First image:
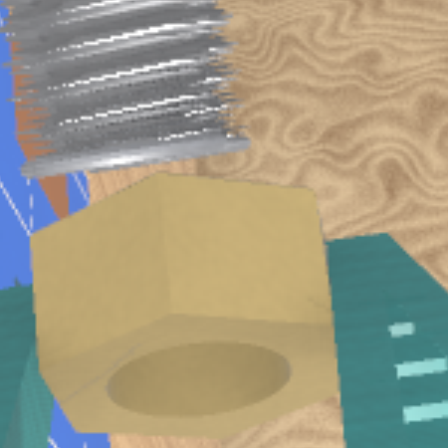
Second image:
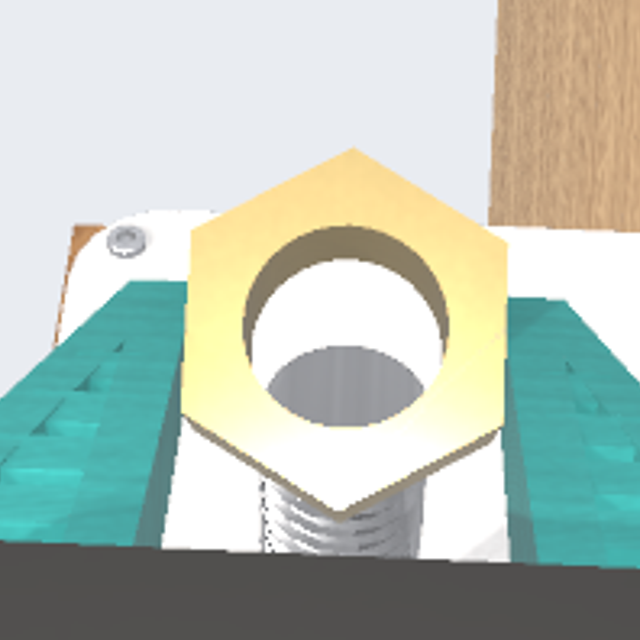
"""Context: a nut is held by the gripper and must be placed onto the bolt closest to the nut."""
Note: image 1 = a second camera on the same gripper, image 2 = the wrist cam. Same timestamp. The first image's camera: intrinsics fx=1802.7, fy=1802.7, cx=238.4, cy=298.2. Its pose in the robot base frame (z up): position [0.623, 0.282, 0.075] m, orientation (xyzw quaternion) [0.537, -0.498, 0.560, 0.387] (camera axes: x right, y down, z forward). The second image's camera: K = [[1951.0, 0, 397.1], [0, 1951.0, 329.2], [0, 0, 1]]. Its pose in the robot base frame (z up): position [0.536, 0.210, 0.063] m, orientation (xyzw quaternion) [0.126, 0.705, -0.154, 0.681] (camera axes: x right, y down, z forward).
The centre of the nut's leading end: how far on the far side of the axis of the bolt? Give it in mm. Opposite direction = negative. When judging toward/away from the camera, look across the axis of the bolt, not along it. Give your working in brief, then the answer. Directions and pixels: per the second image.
The second image: leading end at (346, 353), bolt at (346, 408)
The first image: leading end at (184, 246), bolt at (168, 161)
Let g be the gap along the axis, d the offset away from the second image's camera, and s the offset to the right in the second image
s ≈ -0.2 mm
In the second image it looks 3.6 mm out along the axis: 0.6 g + 0.8 d = 3.6
In the first image it looks 5.9 mm out along the axis: 1.0 g + 0.01 d = 5.9
Solving: g = 5.9 mm, d = 0.1 mm
Final answer: 0.1
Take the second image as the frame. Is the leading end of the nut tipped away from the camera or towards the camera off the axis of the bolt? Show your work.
If it were straight, the nut would be seen about 39° from end-on
It's seen about 9° from end-on
Its rear end leans 39 - 9 = 30° towards the camera, so its leading end points away from the camera
Final answer: Away
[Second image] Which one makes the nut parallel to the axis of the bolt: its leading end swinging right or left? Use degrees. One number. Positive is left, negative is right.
1
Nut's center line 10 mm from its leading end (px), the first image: (199, 378)
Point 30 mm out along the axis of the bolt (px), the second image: (362, 82)
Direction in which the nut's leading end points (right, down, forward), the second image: [-0.02, 0.17, 0.98]
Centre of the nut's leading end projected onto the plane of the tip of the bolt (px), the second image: (344, 408)
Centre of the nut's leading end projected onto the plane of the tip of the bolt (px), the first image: (171, 161)
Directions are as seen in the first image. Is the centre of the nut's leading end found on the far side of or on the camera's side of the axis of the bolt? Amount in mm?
0.0 mm
